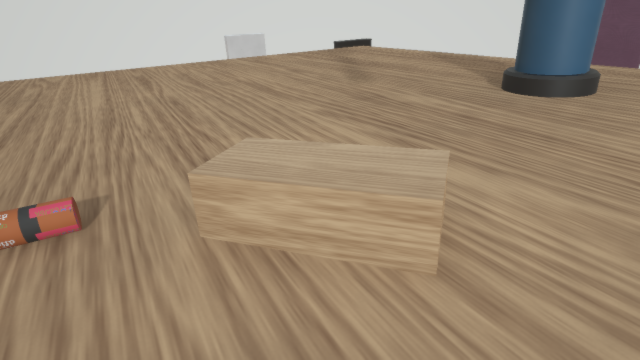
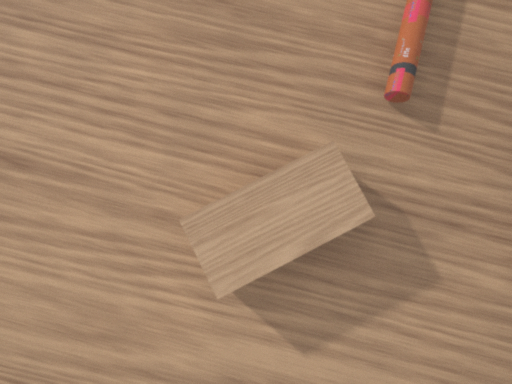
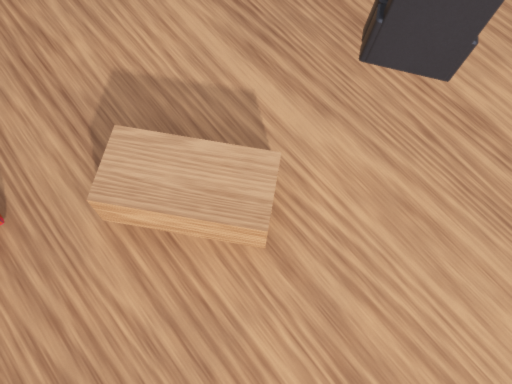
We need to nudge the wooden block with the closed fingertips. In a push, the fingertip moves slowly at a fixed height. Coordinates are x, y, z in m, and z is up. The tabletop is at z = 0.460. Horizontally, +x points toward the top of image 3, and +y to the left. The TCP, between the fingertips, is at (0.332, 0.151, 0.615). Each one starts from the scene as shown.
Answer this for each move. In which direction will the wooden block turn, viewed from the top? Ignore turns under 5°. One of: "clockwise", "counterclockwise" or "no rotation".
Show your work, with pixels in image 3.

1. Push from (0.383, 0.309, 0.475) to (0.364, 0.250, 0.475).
Center of mass: (190, 187)
Path: (60, 146) to (153, 175)
The line of the push goes through the center of mass.
That leaves almost no lever to turn it.
Answer: no rotation

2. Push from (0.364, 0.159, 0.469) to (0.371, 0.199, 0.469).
Center of mass: (190, 187)
Path: (303, 181) to (239, 170)
Looking along the push, its line passes 0.019 m right of the center of mass.
Pushing on the right turns it counterclockwise.
Answer: counterclockwise

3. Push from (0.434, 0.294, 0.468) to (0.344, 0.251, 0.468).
Center of mass: (190, 187)
Path: (100, 86) to (150, 210)
Looking along the push, its line passes 0.026 m right of the center of mass.
Pushing on the right turns it counterclockwise.
Answer: counterclockwise

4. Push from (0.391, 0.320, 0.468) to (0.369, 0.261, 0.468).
Center of mass: (190, 187)
Path: (48, 140) to (138, 172)
The line of the push goes through the center of mass.
That leaves almost no lever to turn it.
Answer: no rotation

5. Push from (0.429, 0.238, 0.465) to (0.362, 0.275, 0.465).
Center of mass: (190, 187)
Path: (184, 96) to (115, 185)
Looking along the push, its line passes 0.044 m right of the center of mass.
Pushing on the right turns it counterclockwise.
Answer: counterclockwise

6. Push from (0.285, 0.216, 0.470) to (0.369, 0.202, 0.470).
Center of mass: (190, 187)
Path: (204, 311) to (235, 172)
Looking along the push, its line passes 0.024 m right of the center of mass.
Pushing on the right turns it counterclockwise.
Answer: counterclockwise
